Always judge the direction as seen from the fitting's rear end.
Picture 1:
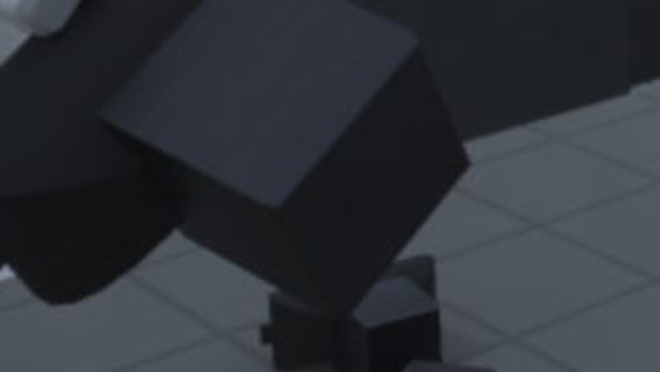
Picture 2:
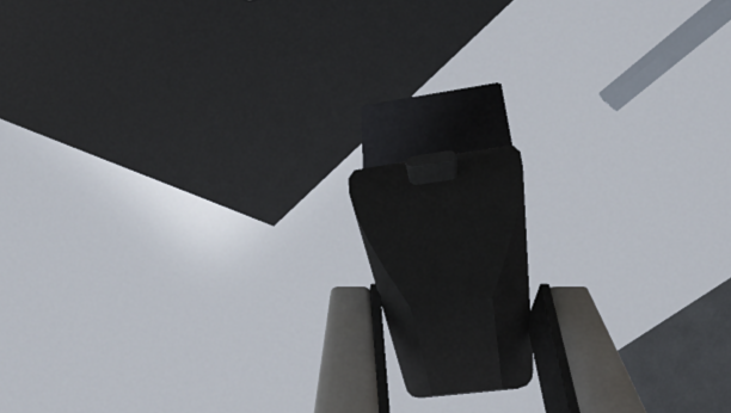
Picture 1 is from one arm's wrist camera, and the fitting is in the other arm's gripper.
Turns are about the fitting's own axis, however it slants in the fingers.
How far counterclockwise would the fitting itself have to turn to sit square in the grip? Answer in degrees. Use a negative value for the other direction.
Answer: -14
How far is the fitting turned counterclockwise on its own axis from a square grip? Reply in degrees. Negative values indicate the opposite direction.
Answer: 14
